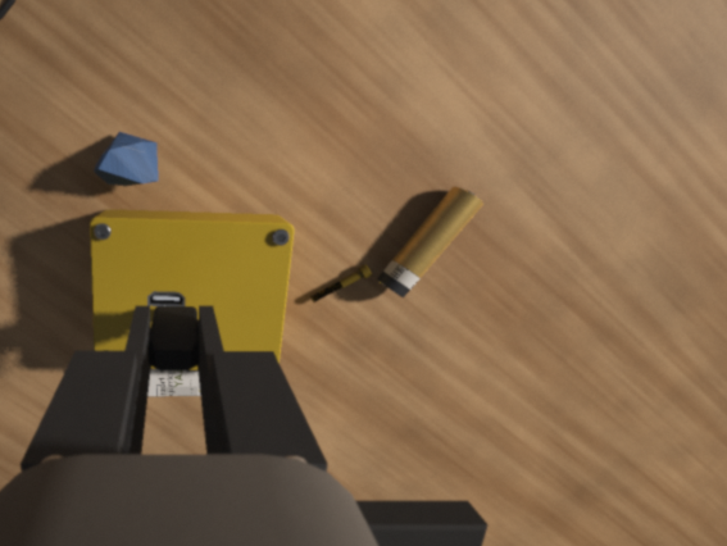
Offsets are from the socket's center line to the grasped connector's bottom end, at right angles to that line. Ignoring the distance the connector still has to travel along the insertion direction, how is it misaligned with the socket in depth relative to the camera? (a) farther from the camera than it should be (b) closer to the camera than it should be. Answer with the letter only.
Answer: a
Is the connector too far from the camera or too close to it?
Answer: Too far from the camera, by 2.2 mm.
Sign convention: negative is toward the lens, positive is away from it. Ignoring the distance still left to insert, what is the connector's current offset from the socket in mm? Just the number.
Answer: 2.2
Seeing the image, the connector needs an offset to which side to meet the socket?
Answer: The left
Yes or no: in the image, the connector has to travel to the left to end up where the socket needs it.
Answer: Yes
